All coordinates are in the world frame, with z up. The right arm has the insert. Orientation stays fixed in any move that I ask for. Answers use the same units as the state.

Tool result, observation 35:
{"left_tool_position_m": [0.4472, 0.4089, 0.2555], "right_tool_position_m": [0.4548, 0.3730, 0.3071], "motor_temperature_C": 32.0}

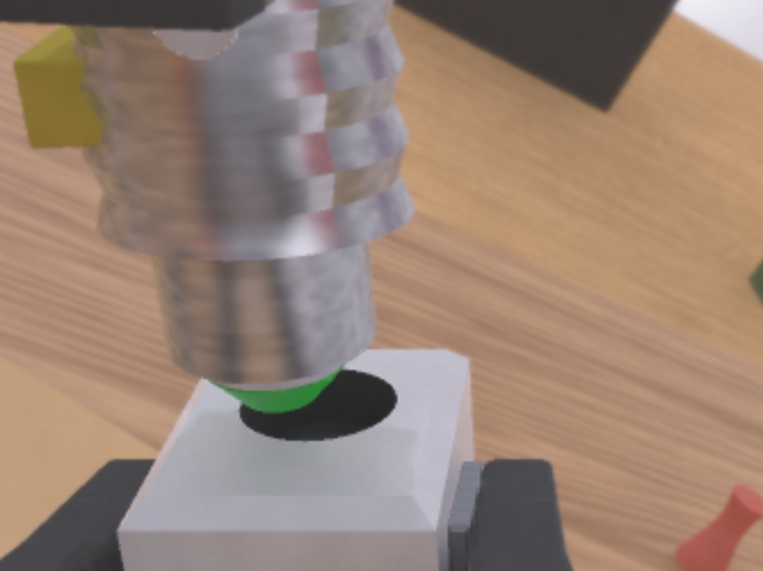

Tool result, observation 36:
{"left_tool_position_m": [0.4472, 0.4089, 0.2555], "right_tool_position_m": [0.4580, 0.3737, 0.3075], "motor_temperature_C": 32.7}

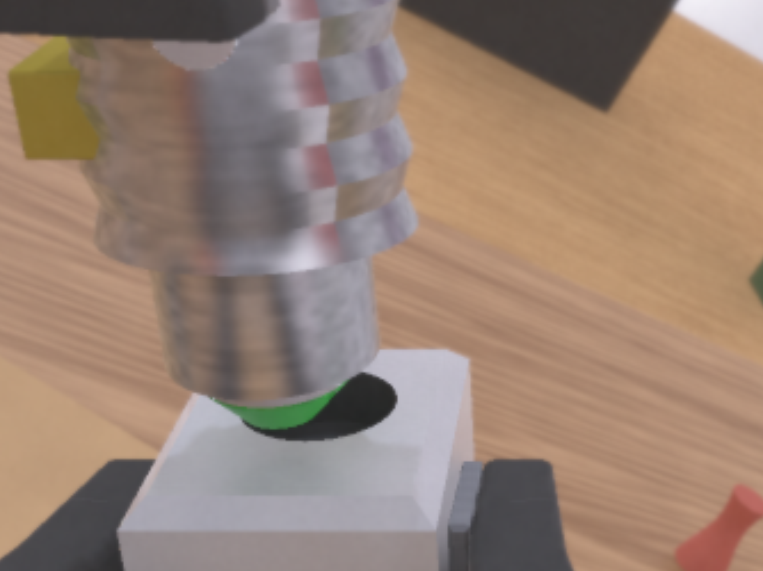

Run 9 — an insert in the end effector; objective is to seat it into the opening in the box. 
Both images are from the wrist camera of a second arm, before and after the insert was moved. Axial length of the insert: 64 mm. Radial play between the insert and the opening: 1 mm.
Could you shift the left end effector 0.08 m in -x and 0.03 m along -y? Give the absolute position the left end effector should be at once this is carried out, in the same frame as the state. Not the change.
[0.3672, 0.3789, 0.2555]
